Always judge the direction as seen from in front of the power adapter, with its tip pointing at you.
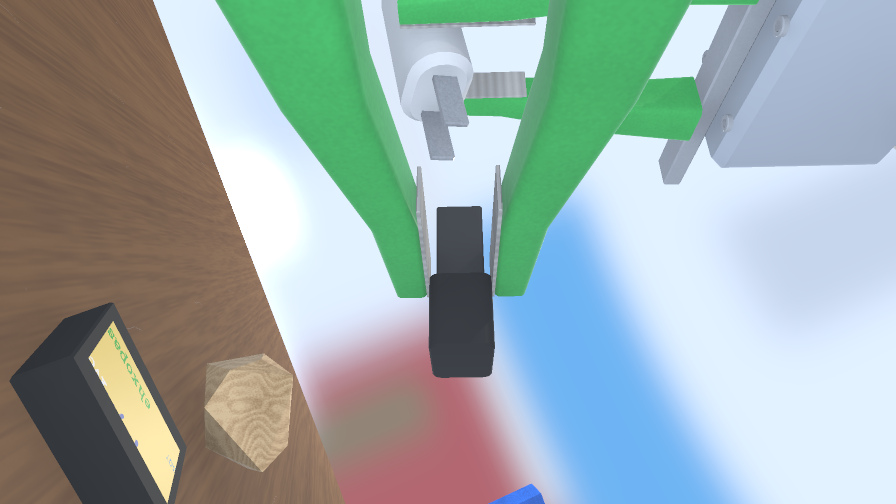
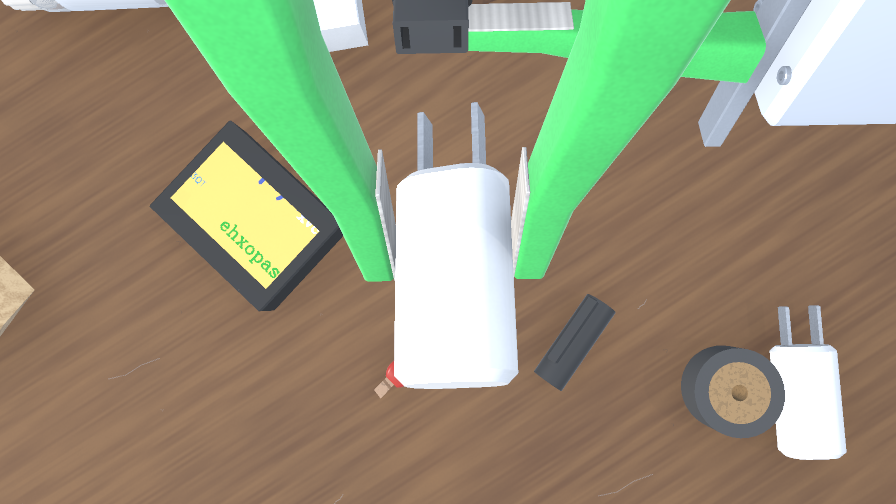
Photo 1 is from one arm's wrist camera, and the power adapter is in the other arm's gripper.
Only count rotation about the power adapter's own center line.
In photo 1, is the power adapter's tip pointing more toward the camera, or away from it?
Toward
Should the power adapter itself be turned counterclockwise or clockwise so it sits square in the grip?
Counterclockwise
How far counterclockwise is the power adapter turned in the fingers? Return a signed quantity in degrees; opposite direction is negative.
-17
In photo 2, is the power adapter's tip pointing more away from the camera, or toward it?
Away
